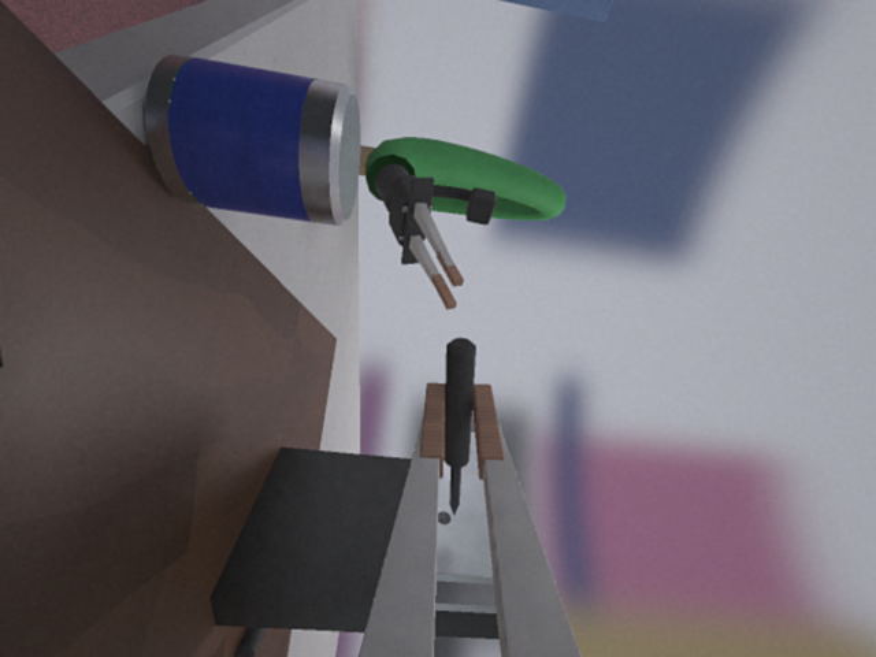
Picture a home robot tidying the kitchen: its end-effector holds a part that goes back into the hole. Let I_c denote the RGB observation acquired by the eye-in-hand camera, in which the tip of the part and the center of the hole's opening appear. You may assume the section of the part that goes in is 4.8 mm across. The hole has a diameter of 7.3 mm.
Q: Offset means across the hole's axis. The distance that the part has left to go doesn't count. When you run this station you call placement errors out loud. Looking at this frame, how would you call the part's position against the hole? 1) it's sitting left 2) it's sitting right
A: 2
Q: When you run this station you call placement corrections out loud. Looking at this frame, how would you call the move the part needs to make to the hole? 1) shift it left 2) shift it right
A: 1
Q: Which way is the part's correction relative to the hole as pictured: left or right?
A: Left
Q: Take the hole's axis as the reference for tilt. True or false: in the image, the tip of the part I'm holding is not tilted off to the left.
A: True
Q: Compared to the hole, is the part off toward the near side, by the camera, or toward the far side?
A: Toward the near side, 5.3 mm.
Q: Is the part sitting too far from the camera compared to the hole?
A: No
